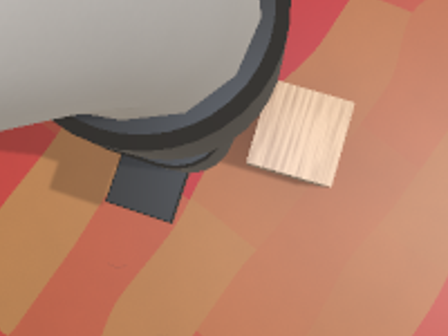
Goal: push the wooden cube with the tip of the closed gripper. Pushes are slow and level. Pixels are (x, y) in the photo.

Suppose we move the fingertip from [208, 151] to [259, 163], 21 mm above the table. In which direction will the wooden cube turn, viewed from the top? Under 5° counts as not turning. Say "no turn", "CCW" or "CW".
CCW

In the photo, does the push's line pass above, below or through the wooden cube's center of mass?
Below it

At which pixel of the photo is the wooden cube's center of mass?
[298, 135]

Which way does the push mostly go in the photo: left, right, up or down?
right
